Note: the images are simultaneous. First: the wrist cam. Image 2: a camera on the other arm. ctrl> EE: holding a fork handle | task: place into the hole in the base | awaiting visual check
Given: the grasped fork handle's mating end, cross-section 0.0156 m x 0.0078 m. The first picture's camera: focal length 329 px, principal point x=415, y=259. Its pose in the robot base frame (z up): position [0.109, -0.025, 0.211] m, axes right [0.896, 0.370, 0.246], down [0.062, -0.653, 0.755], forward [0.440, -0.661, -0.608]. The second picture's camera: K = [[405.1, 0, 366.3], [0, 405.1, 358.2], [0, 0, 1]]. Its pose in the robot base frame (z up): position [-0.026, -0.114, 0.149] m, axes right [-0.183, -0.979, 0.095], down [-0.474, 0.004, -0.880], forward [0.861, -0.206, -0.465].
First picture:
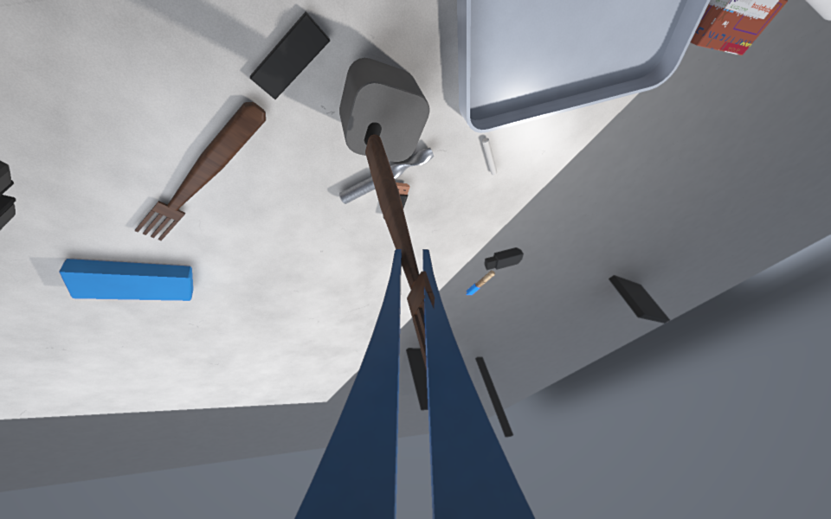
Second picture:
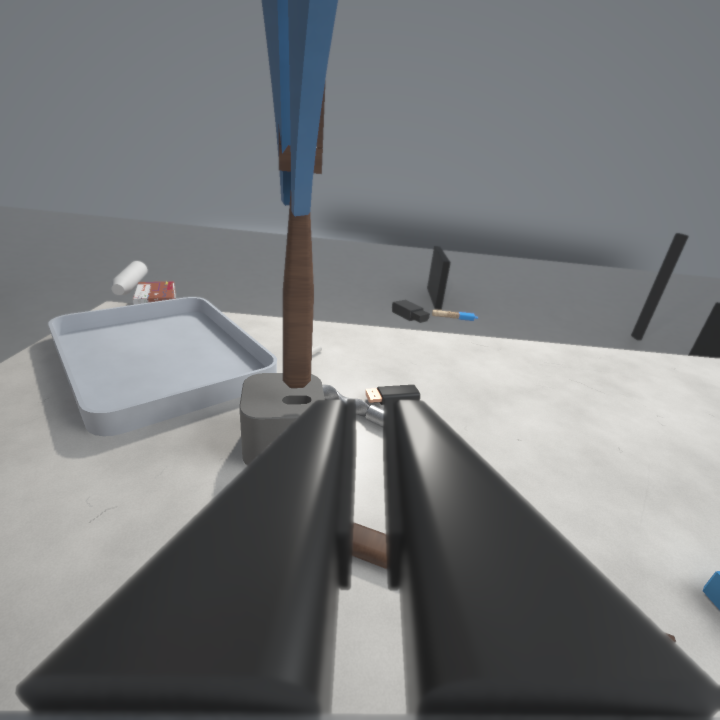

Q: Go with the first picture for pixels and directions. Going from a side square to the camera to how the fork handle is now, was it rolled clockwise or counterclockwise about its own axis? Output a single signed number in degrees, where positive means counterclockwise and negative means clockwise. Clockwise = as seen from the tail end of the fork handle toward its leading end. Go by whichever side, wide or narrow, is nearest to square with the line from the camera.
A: -29.7
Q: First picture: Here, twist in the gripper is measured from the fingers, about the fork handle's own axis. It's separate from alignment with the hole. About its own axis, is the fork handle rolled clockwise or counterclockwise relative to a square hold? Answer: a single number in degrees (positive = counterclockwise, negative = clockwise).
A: -19.9
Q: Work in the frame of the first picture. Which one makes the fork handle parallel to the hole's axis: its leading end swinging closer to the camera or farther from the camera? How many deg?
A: 0.0 deg
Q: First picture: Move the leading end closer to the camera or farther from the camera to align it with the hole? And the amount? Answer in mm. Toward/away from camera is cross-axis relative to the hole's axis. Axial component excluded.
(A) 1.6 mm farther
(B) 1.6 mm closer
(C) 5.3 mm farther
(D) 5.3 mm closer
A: A
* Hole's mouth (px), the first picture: x=372, y=134
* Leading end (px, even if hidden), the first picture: x=371, y=142
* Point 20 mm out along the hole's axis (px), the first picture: x=378, y=152
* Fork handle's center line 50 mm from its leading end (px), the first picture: x=387, y=194
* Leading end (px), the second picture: x=296, y=386
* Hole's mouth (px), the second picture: x=296, y=399
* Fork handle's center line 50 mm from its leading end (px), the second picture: x=298, y=301
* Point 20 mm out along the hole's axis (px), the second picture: x=297, y=369
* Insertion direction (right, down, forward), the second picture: [-0.09, 0.88, 0.46]
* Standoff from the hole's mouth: 11.1 mm
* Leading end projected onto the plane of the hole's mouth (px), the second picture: x=296, y=402
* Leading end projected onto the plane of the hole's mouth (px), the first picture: x=369, y=133
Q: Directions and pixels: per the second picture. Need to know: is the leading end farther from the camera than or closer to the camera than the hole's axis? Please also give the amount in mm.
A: Closer, 2.6 mm
